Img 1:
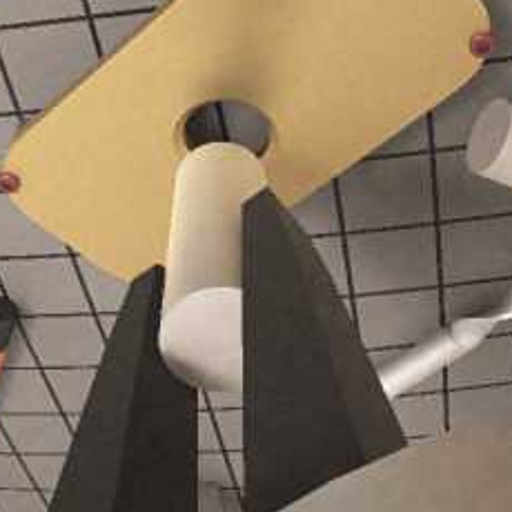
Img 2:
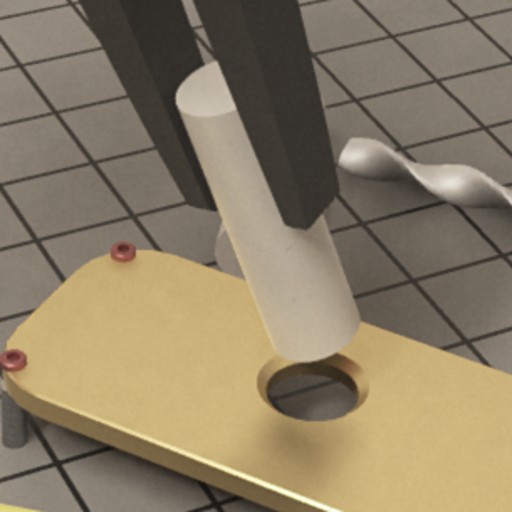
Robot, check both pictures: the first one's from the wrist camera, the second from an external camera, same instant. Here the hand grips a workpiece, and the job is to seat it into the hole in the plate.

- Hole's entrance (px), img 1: (226, 141)
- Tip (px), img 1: (221, 184)
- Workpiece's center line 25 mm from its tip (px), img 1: (221, 241)
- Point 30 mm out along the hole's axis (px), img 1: (215, 249)
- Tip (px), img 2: (315, 329)
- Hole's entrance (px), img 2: (313, 384)
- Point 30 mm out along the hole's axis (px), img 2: (321, 254)
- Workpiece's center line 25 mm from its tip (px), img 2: (276, 226)
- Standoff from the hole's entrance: 13 mm
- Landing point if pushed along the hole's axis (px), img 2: (312, 384)
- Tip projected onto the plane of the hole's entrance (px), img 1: (225, 141)
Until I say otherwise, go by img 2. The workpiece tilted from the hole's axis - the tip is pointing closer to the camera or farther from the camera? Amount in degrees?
2.9 degrees farther
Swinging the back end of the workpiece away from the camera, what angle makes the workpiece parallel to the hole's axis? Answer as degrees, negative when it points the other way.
2.9
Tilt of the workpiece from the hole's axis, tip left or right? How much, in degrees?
19.2 degrees right
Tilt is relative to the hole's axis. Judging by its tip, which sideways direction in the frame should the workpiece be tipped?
Left
